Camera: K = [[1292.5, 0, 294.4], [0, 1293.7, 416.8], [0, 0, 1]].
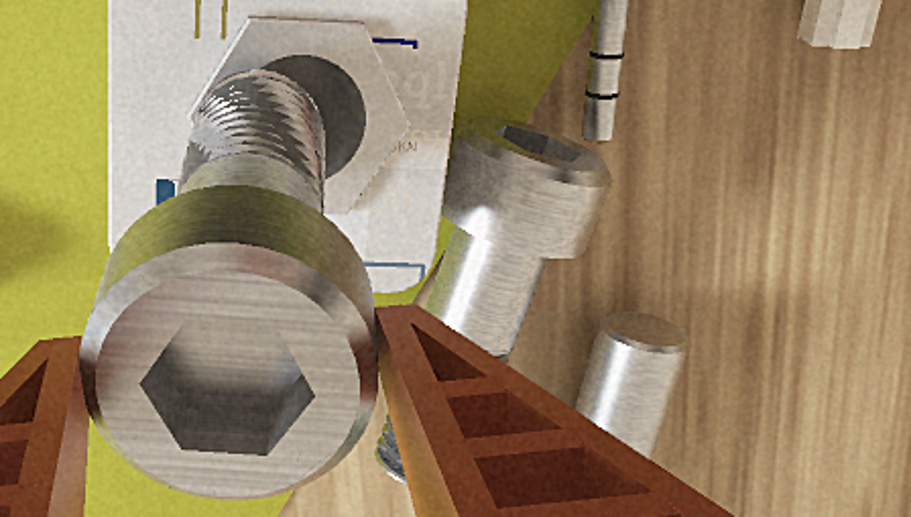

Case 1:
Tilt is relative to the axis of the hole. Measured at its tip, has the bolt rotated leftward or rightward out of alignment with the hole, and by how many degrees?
Rightward, 7°

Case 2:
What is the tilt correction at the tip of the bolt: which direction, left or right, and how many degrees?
Left, 7°

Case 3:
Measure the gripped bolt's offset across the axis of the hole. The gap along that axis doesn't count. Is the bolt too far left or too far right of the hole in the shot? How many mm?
Left, 6.4 mm
